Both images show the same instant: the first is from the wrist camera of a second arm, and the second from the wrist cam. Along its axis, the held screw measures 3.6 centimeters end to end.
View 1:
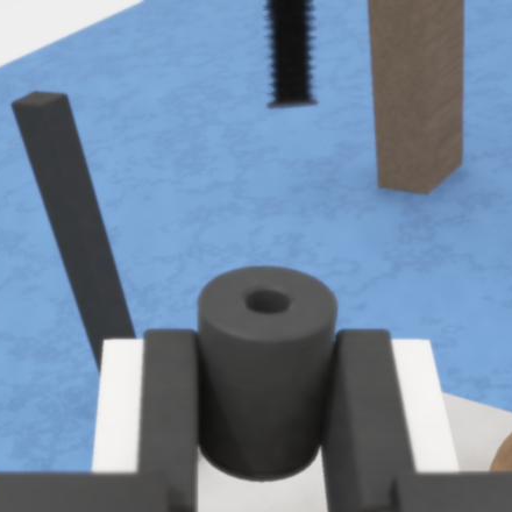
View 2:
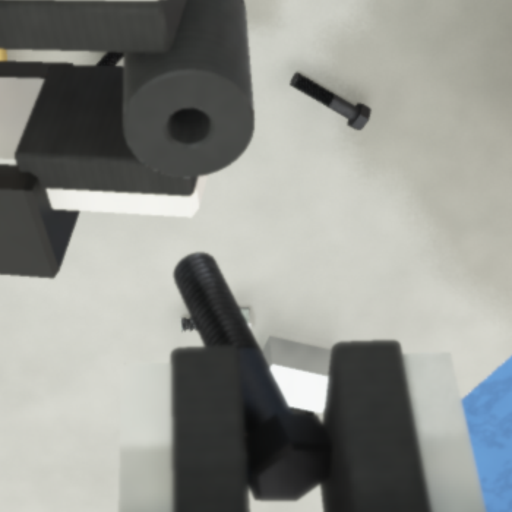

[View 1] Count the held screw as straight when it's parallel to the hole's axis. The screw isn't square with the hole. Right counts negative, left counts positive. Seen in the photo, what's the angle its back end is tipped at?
6°
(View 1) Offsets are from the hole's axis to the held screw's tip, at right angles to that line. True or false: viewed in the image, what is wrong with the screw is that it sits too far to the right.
True
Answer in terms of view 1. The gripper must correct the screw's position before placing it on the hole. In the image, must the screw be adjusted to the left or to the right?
To the left
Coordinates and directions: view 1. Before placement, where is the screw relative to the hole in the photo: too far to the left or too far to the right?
It's too far to the right.
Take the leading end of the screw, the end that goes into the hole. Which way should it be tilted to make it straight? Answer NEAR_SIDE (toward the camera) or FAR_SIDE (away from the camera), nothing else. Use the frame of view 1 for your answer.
FAR_SIDE
